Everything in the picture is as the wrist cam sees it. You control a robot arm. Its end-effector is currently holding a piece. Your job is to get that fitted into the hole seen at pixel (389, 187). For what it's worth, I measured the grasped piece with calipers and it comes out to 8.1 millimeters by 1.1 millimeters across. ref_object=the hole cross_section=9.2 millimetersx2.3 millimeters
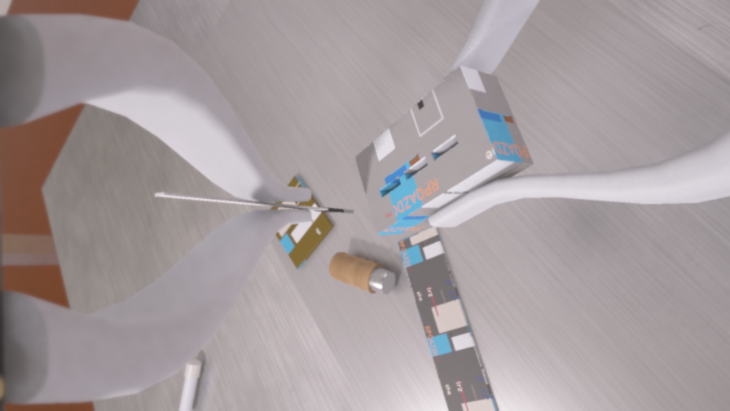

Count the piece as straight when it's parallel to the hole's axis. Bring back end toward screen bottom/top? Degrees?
Toward screen bottom, 5°

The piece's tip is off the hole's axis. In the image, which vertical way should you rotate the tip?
Up

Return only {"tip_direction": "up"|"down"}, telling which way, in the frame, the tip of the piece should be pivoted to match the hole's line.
{"tip_direction": "up"}

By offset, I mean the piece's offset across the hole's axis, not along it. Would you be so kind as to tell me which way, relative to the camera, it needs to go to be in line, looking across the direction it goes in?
Toward the camera

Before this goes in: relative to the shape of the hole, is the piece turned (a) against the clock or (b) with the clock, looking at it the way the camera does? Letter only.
b

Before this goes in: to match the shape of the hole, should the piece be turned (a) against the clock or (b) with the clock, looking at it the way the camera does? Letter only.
a

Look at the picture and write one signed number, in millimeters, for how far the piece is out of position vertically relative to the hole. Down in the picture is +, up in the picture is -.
+8.0 mm

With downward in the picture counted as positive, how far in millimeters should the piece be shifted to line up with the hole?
-8.0 mm
